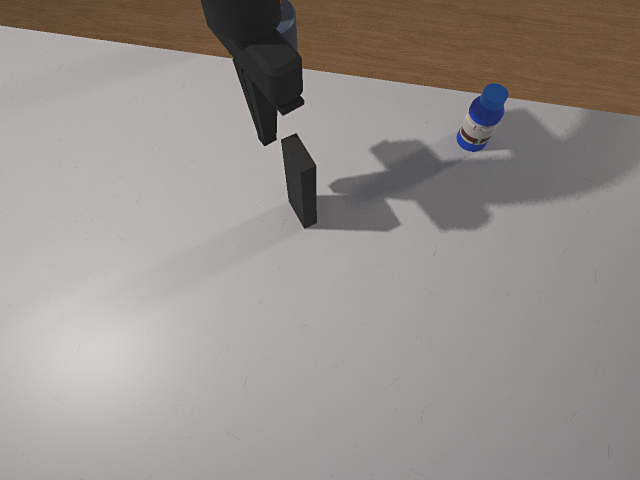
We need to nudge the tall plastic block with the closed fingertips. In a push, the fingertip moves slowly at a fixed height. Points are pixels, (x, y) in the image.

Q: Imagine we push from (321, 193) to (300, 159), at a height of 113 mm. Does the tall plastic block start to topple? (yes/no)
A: yes
